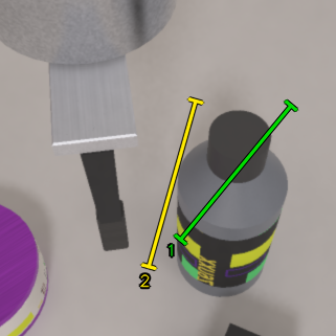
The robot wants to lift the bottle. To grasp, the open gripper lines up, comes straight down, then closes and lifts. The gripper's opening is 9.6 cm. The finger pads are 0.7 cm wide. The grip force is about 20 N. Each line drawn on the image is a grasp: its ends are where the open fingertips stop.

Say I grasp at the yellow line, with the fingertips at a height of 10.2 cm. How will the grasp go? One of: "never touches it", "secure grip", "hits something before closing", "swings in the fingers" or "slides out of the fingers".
never touches it
